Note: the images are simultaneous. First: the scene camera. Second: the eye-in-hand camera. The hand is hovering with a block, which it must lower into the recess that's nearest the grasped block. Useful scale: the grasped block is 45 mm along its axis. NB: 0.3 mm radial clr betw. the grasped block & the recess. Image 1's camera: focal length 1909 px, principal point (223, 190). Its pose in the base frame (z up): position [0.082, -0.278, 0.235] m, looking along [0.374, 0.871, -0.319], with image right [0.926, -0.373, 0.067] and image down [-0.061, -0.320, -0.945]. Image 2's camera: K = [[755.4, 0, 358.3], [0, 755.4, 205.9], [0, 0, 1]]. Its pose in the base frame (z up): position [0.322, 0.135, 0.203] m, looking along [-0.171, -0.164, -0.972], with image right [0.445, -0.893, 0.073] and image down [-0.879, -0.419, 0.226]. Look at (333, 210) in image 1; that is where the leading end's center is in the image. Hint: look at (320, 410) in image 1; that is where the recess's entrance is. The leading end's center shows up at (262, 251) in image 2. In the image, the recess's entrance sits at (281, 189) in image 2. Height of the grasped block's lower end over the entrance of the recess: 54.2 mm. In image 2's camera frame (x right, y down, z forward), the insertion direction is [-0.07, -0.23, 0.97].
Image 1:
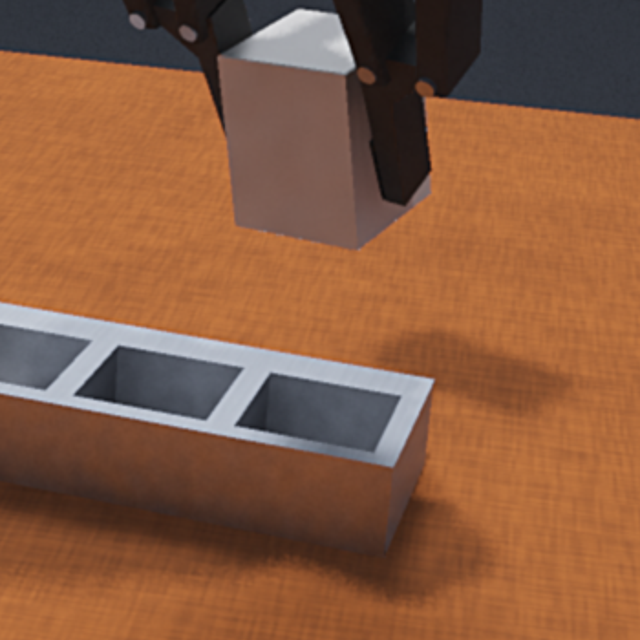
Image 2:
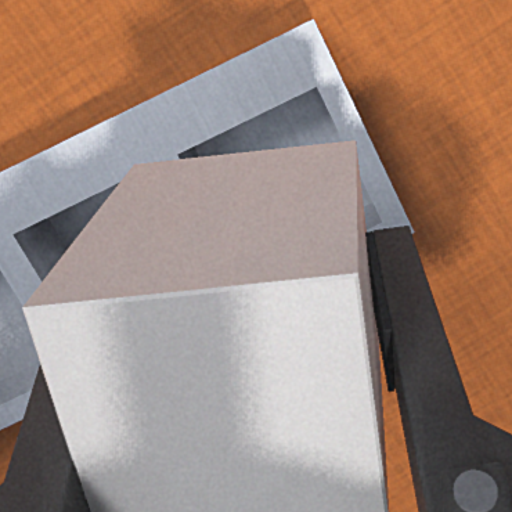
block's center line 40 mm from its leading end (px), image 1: (321, 60)
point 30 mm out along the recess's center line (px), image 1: (329, 303)
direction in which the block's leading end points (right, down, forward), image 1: [0.10, 0.91, 0.40]
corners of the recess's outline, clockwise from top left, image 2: (177, 154), (316, 86), (382, 222), (248, 286)
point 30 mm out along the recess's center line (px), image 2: (277, 219)
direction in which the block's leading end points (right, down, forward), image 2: [-0.01, -0.39, 0.92]
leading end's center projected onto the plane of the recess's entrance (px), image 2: (274, 186)
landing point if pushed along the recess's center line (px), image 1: (316, 407)

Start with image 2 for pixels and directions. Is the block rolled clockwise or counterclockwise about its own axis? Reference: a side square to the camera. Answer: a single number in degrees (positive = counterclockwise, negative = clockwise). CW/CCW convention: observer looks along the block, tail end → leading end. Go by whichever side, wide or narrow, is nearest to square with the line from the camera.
21

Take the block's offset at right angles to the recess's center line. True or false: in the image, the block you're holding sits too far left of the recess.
True

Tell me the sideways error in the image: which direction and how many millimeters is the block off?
Left, 1.8 mm

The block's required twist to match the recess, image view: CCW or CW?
CCW

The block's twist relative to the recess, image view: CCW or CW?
CW

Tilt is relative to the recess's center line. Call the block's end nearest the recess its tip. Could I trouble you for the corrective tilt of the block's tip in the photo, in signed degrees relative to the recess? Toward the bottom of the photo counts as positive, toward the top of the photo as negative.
+10°

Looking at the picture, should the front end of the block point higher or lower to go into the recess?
lower

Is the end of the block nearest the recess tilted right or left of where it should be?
right

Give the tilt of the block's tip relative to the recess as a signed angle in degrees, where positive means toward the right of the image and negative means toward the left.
+4°

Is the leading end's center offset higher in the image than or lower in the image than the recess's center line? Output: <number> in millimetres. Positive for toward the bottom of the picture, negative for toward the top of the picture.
-0.6

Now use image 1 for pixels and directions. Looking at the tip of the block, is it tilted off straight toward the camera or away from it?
Away

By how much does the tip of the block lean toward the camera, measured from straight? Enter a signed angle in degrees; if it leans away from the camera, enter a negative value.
-6°
